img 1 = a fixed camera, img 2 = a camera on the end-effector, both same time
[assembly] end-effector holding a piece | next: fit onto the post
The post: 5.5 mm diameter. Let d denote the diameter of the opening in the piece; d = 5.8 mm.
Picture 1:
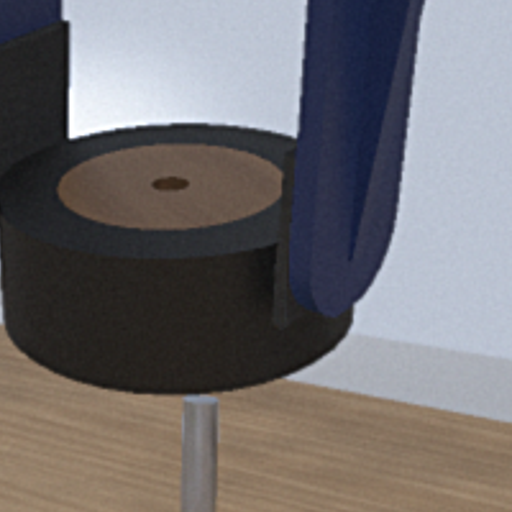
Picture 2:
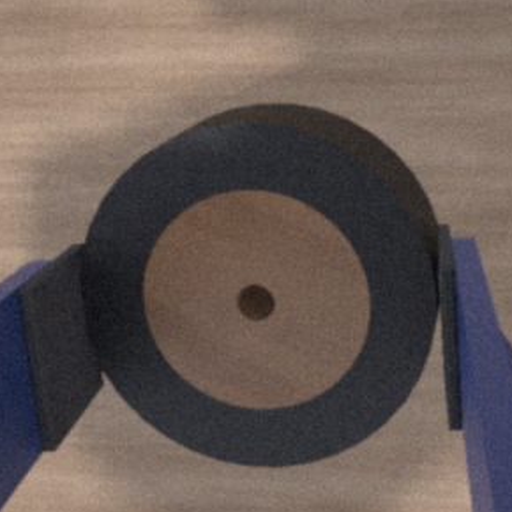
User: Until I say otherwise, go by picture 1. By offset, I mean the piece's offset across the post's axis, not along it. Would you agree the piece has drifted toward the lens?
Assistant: No

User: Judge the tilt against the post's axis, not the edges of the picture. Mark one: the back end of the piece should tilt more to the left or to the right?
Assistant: right

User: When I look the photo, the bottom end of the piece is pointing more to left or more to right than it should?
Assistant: right

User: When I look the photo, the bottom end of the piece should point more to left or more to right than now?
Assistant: left

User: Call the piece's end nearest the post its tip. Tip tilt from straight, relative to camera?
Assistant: 17° away from the camera.

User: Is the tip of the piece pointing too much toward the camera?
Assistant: No

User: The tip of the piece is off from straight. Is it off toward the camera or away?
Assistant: away

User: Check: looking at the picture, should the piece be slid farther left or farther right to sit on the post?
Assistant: Farther right
